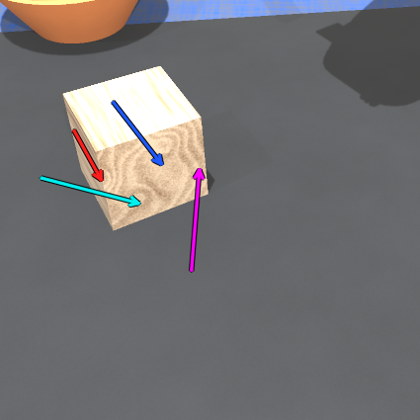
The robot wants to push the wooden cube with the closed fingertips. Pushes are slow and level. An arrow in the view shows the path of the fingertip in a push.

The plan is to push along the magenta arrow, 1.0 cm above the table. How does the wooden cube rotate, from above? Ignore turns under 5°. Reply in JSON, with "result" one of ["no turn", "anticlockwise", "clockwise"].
{"result": "anticlockwise"}
